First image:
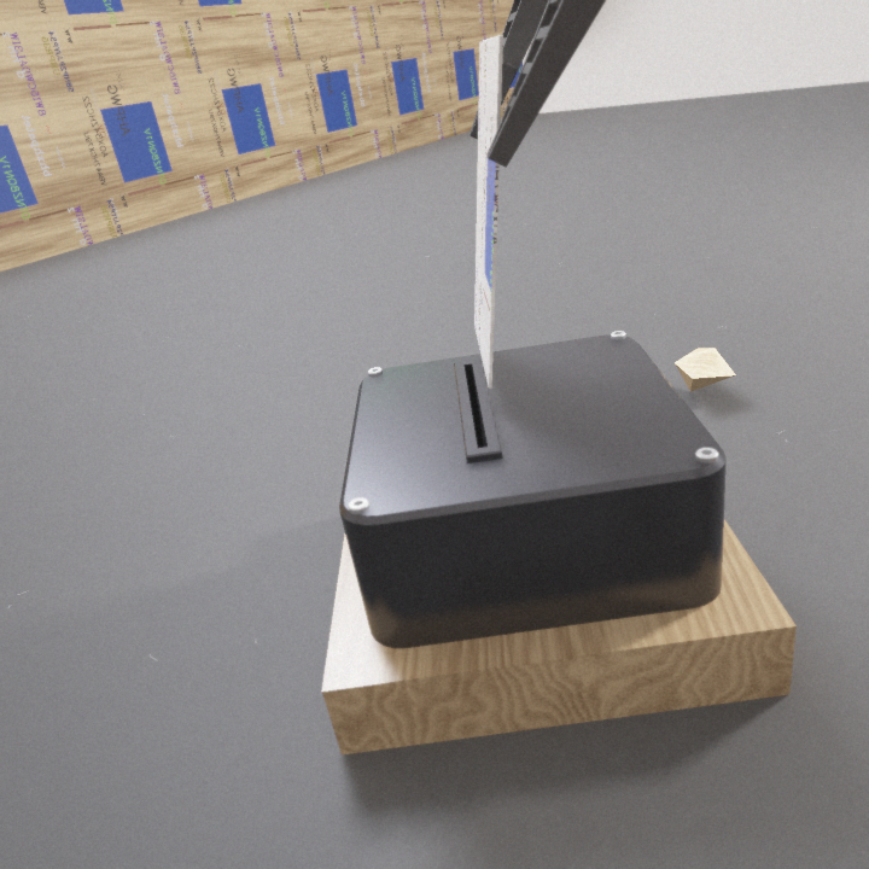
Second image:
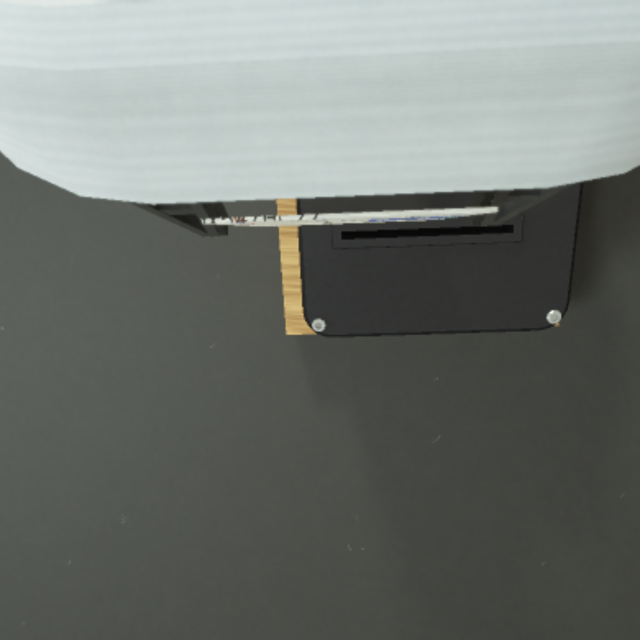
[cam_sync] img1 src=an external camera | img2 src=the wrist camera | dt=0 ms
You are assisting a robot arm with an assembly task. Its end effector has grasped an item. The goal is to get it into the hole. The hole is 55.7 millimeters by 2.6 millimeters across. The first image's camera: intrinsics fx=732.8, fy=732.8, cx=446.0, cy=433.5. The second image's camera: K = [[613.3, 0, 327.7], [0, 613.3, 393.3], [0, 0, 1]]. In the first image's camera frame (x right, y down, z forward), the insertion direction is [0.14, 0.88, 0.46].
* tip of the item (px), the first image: (482, 353)
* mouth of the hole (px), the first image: (474, 400)
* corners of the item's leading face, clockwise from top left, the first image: (474, 327), (477, 327), (491, 386), (488, 386)
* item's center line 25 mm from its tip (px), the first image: (484, 274)
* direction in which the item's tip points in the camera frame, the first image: [0.00, 0.89, 0.45]
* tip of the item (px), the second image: (348, 221)
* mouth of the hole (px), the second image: (426, 232)
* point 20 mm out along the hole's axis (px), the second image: (435, 242)
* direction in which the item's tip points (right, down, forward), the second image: [0.03, -0.26, 0.97]
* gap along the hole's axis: 3.7 mm
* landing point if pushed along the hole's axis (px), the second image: (348, 220)
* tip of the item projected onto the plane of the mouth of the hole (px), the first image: (483, 365)

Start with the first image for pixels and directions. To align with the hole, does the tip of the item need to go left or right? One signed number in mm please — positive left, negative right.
4.1

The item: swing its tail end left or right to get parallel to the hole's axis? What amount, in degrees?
8 deg left

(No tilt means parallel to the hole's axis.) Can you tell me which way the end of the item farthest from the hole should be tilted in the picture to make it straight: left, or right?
Left

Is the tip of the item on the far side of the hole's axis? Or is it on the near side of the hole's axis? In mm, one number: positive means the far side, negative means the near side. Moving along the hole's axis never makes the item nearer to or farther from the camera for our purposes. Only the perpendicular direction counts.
25.4

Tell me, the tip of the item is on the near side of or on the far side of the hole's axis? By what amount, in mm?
25.4 mm to the far side

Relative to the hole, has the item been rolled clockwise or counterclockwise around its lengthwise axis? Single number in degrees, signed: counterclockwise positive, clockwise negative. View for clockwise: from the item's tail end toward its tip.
0
